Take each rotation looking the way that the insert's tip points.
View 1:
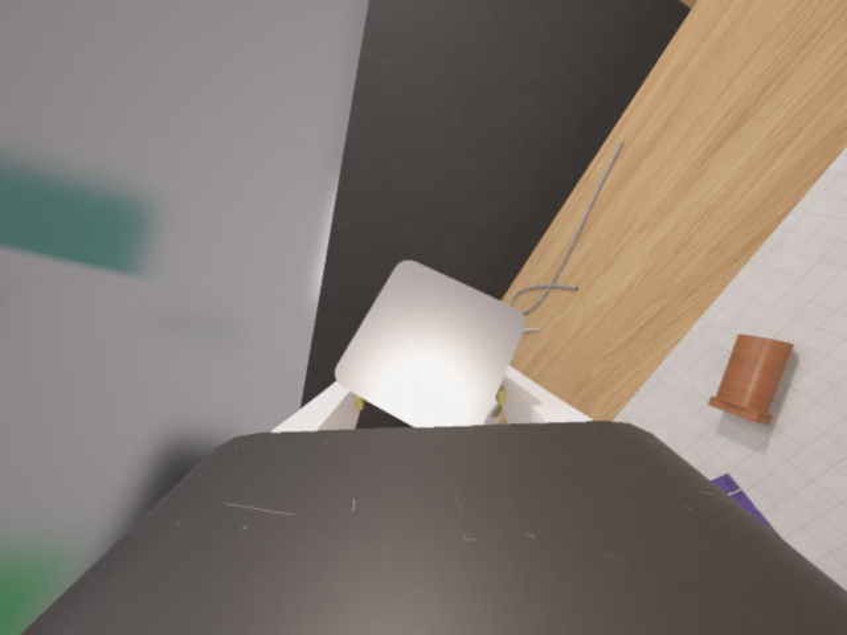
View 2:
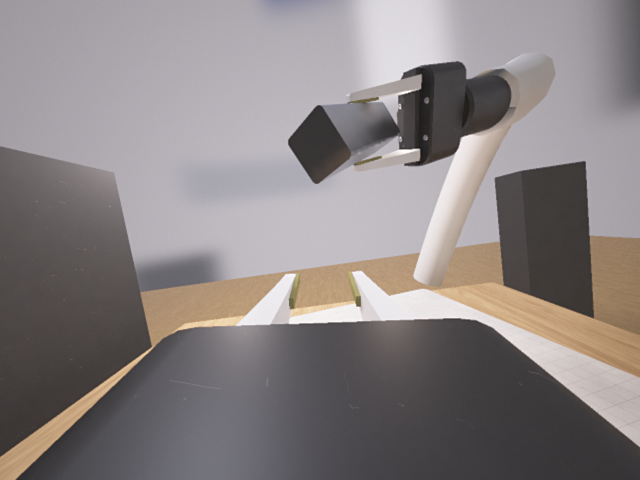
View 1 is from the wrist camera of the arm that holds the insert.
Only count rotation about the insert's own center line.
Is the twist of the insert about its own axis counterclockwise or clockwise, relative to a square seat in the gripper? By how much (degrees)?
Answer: clockwise, 29°

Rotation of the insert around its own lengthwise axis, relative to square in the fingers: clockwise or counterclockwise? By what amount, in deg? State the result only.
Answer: clockwise, 29°
